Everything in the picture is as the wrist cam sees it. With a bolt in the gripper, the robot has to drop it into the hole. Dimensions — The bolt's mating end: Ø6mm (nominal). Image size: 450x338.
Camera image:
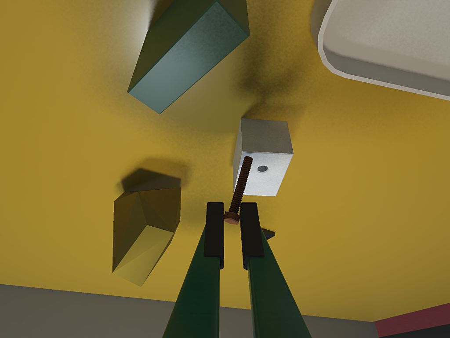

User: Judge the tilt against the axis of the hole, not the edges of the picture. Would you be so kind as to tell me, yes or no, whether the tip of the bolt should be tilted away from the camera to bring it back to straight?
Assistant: Yes

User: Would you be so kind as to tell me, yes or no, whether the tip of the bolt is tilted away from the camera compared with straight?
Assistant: No

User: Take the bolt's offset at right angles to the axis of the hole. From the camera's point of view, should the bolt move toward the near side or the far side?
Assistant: Toward the far side.

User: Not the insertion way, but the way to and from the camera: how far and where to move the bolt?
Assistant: 18.9 mm farther from the camera

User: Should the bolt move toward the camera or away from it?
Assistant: away

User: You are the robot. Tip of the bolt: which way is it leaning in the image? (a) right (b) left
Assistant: a

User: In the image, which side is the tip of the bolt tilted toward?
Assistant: Right

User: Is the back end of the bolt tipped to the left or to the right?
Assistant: left

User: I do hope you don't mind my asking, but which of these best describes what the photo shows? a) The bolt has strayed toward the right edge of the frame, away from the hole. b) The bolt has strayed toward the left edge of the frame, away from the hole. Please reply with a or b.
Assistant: b

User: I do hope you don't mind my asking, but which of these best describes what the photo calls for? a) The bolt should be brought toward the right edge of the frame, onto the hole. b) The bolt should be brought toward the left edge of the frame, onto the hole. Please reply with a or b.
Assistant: a
